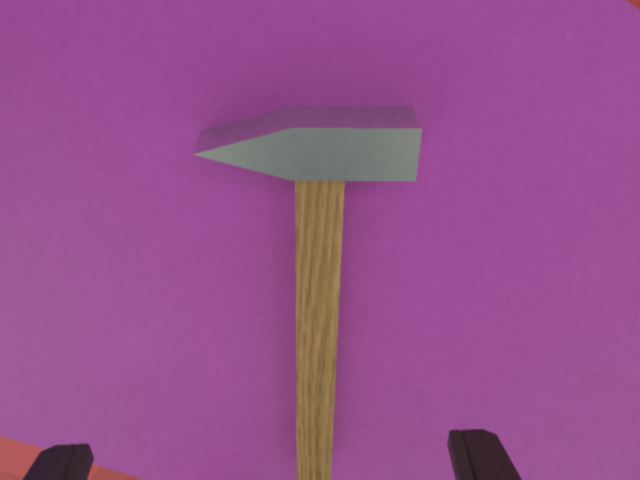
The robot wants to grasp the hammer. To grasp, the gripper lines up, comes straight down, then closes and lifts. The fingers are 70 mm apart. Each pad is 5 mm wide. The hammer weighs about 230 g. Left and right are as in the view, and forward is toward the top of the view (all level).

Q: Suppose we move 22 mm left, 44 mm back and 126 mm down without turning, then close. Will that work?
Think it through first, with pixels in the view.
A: Open fingertips: (149, 257) and (319, 251)
Their height above the table: 8 mm
Way in: a finger hits the hammer at (320, 264).
Answer: No
